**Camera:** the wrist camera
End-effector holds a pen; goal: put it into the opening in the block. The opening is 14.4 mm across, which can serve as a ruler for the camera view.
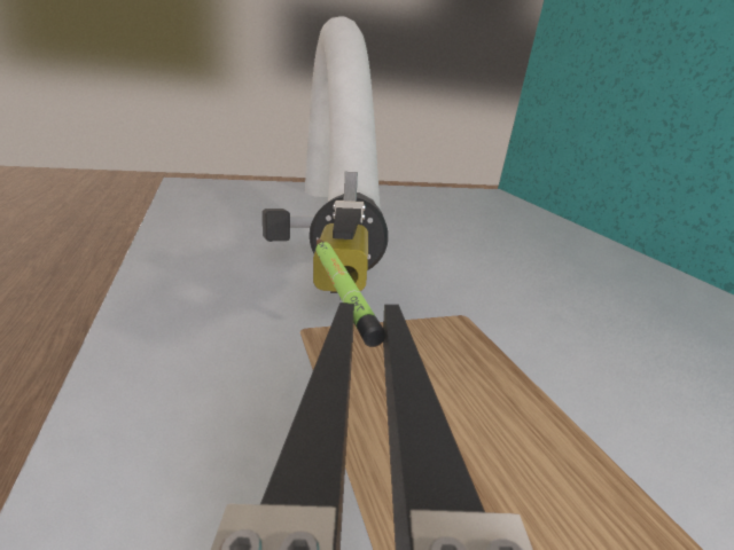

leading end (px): (317, 238)

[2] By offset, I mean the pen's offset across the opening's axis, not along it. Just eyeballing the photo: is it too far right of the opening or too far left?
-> It's too far left.
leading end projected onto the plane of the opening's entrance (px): (322, 225)
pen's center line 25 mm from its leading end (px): (326, 253)

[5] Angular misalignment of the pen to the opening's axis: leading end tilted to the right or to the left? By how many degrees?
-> 17° left

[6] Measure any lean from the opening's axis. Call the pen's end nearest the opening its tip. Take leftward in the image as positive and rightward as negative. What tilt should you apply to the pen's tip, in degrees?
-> -17°
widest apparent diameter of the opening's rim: 22 px
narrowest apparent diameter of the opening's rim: 20 px
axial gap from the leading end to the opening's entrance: 26.9 mm
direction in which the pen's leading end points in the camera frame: [-0.28, -0.38, 0.88]
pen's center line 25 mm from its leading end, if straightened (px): (311, 252)

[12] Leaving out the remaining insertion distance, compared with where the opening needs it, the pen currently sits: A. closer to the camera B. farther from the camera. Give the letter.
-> A
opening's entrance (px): (347, 276)
